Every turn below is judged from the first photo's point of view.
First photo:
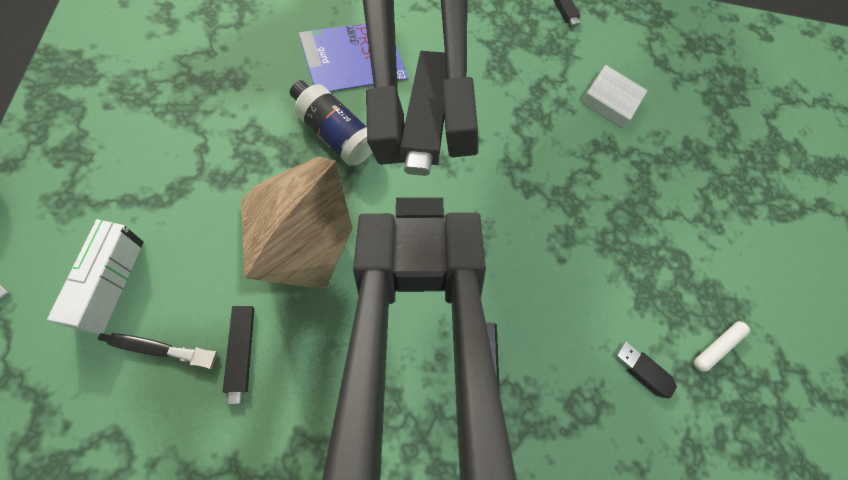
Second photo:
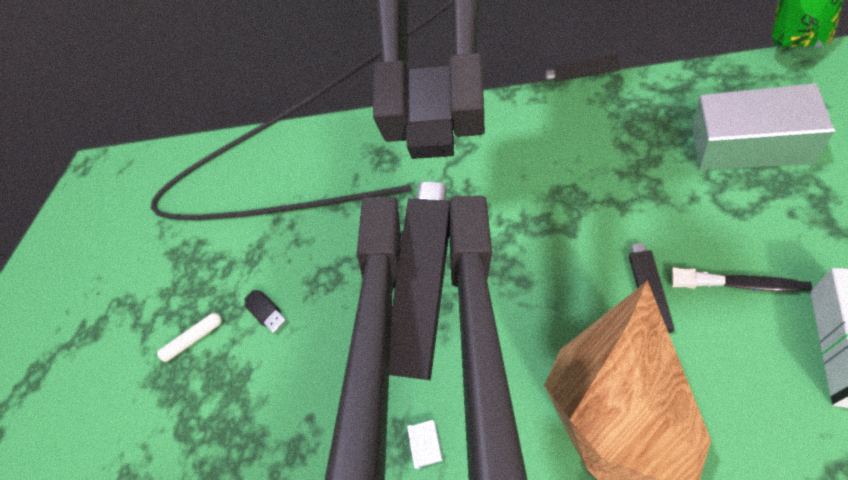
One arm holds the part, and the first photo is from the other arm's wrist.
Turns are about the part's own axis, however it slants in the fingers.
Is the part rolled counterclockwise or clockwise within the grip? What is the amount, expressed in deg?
clockwise, 7°
